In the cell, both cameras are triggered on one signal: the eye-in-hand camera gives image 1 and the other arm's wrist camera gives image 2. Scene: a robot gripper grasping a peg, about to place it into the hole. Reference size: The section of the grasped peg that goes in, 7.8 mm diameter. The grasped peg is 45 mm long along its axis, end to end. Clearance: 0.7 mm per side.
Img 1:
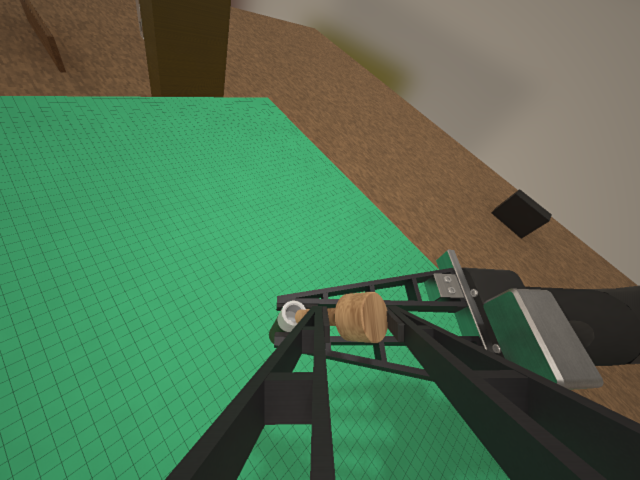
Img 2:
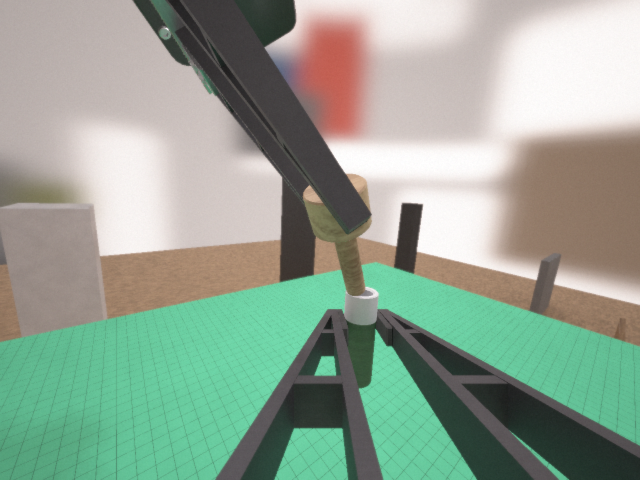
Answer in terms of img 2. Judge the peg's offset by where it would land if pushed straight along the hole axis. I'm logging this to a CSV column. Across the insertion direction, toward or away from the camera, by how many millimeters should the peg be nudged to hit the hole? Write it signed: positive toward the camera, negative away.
-3.3
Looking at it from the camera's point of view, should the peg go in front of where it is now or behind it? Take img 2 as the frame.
behind
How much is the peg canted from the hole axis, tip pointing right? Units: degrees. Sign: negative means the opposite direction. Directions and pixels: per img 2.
10.5
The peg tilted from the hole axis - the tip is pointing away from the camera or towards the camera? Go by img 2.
away
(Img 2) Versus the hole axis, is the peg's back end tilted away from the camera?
no
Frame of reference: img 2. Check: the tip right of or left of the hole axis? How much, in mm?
left, 2.6 mm
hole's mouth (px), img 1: (294, 312)
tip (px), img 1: (300, 317)
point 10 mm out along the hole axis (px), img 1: (299, 305)
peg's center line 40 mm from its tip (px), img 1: (365, 316)
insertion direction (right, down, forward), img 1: [-0.33, 0.58, 0.75]
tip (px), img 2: (355, 288)
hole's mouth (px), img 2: (362, 291)
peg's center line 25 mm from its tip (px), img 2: (345, 240)
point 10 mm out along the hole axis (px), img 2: (363, 268)
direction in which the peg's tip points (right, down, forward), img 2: [0.23, 0.78, 0.58]
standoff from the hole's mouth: 2.2 mm
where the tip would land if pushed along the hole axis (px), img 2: (355, 293)
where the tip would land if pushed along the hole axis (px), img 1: (299, 318)
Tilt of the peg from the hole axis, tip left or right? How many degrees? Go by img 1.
left, 27.3 degrees
